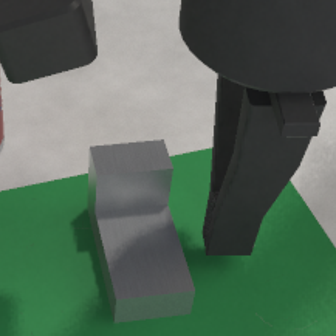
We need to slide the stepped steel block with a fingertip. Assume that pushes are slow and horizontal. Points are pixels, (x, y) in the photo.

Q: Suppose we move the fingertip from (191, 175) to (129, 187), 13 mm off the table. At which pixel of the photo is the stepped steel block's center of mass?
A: (135, 227)

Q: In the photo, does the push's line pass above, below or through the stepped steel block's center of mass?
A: Above it

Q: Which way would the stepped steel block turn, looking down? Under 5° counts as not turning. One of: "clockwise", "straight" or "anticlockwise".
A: anticlockwise
